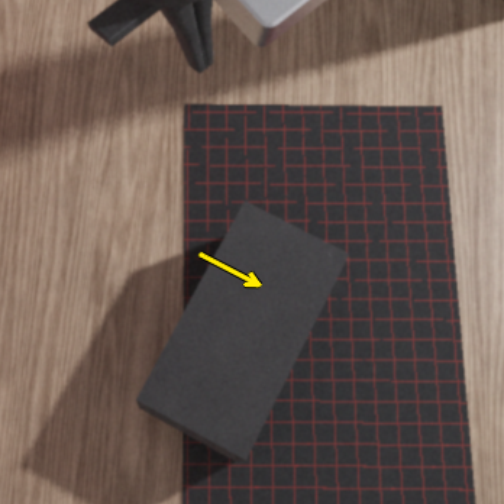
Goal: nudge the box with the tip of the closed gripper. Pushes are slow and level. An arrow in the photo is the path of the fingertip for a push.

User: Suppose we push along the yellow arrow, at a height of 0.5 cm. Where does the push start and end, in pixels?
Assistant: From (201, 254) to (258, 284)

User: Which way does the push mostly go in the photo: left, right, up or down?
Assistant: right

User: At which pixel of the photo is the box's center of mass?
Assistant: (240, 334)

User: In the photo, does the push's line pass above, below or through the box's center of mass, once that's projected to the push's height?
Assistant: Above it

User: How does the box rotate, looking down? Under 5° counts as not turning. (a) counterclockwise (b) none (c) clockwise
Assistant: c
